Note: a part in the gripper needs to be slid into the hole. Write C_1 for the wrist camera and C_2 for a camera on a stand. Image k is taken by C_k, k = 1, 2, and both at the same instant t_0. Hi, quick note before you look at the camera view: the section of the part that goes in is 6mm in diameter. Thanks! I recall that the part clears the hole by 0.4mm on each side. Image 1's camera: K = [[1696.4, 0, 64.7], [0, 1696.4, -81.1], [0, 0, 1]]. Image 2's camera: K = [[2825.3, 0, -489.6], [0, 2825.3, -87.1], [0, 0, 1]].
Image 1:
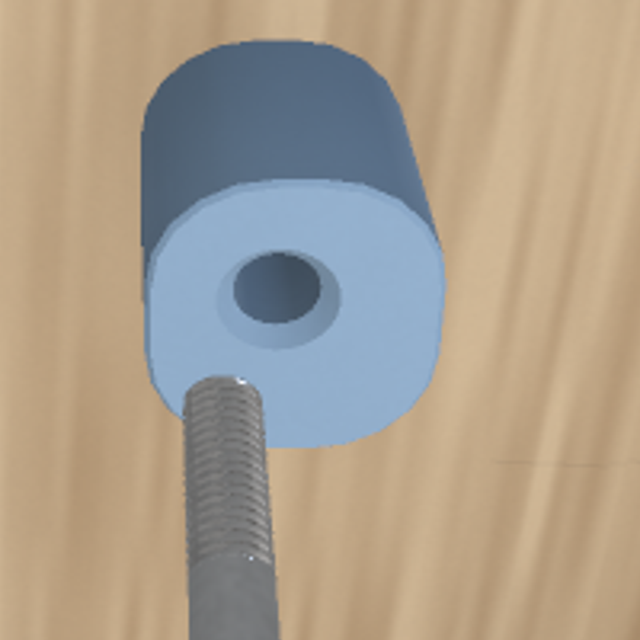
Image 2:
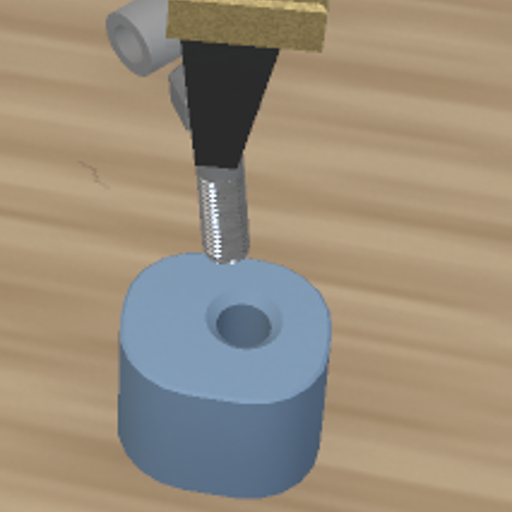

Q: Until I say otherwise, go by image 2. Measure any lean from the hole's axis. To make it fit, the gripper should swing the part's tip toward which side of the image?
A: Left

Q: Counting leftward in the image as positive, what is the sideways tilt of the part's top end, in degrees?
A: 5°

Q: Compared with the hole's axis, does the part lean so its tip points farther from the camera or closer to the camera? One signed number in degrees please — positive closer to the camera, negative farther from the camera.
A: 1

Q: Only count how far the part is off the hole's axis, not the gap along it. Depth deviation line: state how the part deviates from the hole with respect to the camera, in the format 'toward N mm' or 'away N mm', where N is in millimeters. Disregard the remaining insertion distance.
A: away 5 mm

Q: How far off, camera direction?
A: 5 mm too far from the camera.
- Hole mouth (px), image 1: (278, 300)
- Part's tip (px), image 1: (222, 401)
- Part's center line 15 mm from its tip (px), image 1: (231, 572)
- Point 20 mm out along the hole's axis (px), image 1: (305, 491)
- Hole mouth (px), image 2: (244, 318)
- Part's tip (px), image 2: (226, 248)
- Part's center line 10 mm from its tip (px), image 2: (222, 196)
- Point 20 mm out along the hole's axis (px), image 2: (250, 219)
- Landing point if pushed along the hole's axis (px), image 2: (224, 286)
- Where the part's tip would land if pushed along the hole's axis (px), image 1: (216, 331)

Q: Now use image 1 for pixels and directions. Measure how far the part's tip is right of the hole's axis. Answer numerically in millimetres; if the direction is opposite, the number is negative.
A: -5

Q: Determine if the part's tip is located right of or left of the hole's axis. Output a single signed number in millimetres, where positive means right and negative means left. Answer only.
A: -5
